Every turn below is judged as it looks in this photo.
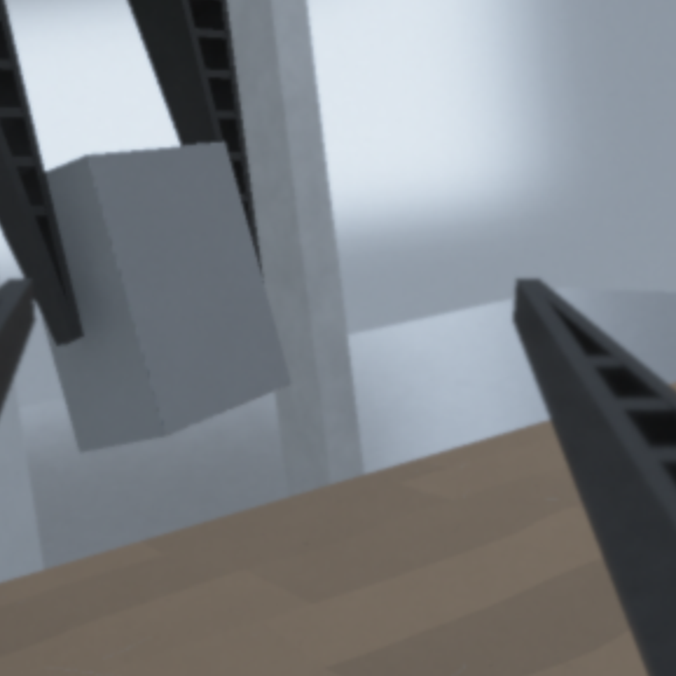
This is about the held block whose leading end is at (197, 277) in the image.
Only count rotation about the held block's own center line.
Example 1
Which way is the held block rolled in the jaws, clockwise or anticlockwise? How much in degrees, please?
anticlockwise, 5°
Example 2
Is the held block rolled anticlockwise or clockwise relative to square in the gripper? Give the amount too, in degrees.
anticlockwise, 5°
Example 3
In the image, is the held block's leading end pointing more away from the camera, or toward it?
toward
